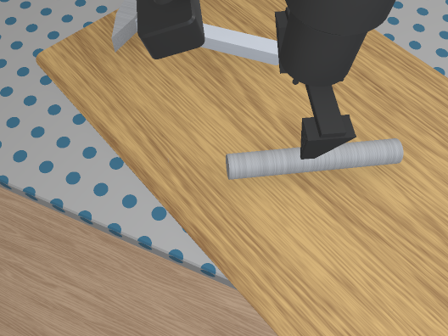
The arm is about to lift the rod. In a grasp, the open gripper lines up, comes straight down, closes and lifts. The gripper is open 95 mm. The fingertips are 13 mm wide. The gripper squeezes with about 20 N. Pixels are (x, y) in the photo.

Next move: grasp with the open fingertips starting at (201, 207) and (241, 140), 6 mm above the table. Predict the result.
It slips out as the fingers close.
